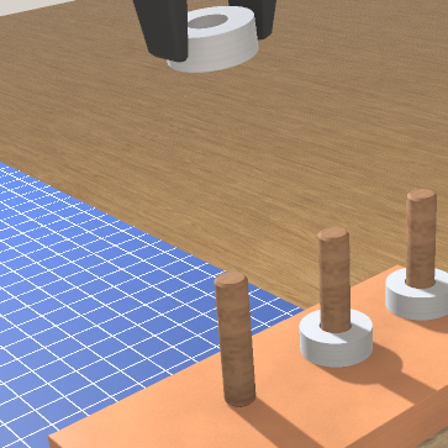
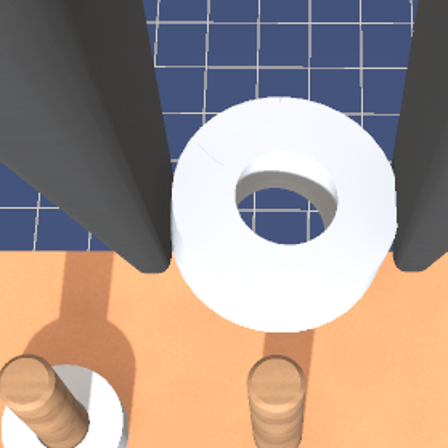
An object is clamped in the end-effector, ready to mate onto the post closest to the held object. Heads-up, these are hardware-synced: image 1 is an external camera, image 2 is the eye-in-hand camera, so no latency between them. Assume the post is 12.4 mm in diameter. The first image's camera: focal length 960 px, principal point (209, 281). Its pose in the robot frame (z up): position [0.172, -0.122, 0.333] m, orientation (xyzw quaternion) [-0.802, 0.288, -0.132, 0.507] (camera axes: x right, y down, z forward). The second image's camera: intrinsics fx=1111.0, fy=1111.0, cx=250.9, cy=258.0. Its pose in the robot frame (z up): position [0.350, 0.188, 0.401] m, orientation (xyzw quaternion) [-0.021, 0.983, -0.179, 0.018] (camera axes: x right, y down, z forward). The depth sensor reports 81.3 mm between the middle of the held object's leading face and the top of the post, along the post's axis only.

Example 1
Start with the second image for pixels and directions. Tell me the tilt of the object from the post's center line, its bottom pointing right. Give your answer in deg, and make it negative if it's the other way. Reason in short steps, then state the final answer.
Bottom at (277, 231)
10 mm back along its center line: (285, 201)
If it were straight, that would be at (276, 202)
The difference has a component of 8.9 px right
At about 7.62 px/mm, that's 8.9 / 7.62 = 1.2 mm
Its back end leans asin(1.2 / 10) = 7° that way, so its bottom points left
So: -7
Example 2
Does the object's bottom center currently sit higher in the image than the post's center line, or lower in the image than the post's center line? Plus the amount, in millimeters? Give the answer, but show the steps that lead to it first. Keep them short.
Bottom at (277, 231), post at (276, 381)
Gap along the axis ≈ 81.3 mm
Pushed straight on, it lands at (279, 378)
Its miss has a component of 3.5 px up in the image
Scale that way ≈ 4.69 px/mm
Offset = 3.5 / 4.69 = 0.7 mm
So: higher, 0.7 mm
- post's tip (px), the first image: (230, 277)
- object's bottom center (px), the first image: (212, 55)
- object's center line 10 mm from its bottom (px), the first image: (208, 25)
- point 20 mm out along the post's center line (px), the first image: (226, 227)
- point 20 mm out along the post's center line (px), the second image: (275, 355)
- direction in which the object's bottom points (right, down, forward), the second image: [-0.09, 0.37, 0.92]
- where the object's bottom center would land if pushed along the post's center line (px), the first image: (230, 278)
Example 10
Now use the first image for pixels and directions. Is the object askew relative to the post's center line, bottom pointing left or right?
right
